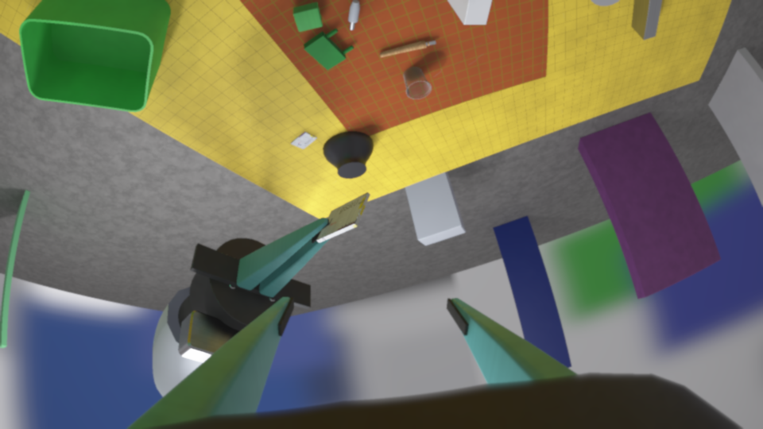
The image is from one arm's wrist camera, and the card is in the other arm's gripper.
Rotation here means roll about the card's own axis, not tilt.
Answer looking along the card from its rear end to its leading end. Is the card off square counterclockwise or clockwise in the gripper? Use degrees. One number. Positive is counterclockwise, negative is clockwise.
+17.7
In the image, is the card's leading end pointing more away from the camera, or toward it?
toward
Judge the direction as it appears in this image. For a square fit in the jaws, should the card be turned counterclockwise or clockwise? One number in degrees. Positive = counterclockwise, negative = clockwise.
+17.7
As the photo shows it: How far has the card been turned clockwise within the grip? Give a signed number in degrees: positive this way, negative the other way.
+17.7
